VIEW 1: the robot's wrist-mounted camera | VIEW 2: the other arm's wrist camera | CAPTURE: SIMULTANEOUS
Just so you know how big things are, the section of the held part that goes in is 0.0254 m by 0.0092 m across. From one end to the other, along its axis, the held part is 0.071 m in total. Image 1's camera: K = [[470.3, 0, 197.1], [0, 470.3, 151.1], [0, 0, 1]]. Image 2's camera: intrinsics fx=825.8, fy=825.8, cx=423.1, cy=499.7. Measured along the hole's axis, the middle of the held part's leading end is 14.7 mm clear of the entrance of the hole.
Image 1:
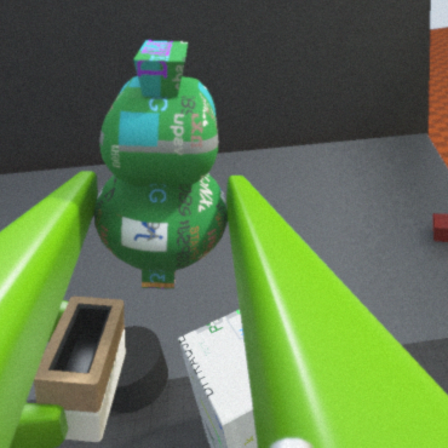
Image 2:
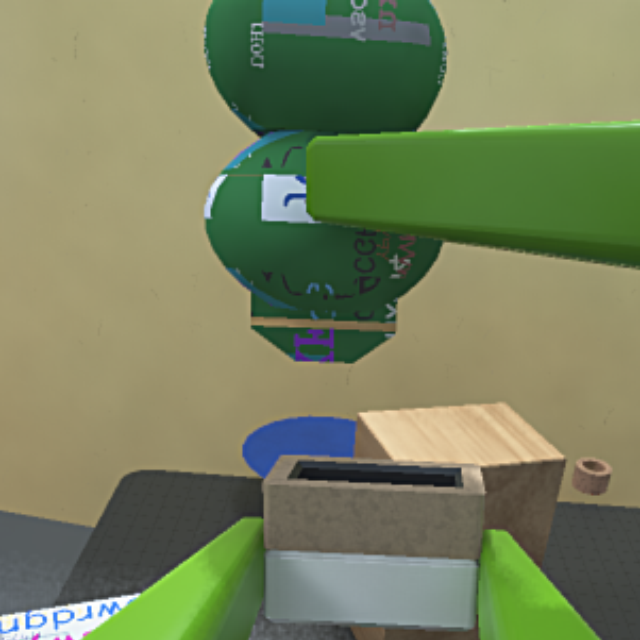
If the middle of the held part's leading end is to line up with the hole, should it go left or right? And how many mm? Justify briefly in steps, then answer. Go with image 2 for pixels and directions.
Tip at [324, 360], hole at [377, 473]
Gap along the axis ≈ 14.7 mm
Pushed straight in, it lands at [323, 438]
Its miss has a component of 54.3 px left
Scale that way ≈ 5.68 px/mm
Offset = 54.3 / 5.68 = 9.6 mm
Answer: right, 9.6 mm
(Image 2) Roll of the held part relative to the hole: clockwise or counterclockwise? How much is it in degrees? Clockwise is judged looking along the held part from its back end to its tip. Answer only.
counterclockwise, 4°
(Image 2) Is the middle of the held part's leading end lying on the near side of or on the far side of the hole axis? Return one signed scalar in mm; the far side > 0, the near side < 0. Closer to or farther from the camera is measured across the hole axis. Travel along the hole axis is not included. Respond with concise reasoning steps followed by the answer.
Image 2: tip at [324, 360], hole at [377, 473]
Image 1: tip at [161, 277], hole at [83, 335]
Let g be the gap along the axis, d the offset away from image 2's camera, and s the offset to the right in image 2
s ≈ -9.6 mm
In image 2 it looks 20.4 mm out along the axis: 0.96 g + 0.27 d + 0.01 s = 20.4
In image 1 it looks 24.9 mm across the axis (right is positive): 0.97 d - 0.25 s = 24.9
Solving: g = 14.8 mm, d = 23.2 mm
Answer: +23.2
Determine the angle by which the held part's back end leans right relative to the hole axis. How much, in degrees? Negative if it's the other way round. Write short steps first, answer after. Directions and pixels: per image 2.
Tip at [324, 360]
50 mm back along its center line: [329, 58]
If it were straight, that would be at [329, 58]
The difference has a component of 0.0 px left
At about 6.08 px/mm, that's 0.0 / 6.08 = 0.0 mm
Its back end leans asin(0.0 / 50) = 0° that way
Answer: 0
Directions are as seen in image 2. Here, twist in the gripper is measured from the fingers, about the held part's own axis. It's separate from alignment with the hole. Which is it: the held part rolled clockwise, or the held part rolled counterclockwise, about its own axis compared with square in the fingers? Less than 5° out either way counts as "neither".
neither
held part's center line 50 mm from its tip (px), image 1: [162, 127]
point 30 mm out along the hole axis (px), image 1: [77, 252]
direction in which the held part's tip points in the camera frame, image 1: [-0.04, 0.93, 0.38]
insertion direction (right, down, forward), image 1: [-0.04, 0.93, 0.38]
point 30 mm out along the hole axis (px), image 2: [384, 284]
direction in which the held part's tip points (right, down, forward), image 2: [-0.05, 0.95, 0.30]
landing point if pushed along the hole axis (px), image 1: [160, 314]
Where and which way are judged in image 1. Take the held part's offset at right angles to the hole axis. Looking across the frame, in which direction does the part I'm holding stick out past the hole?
To the right.
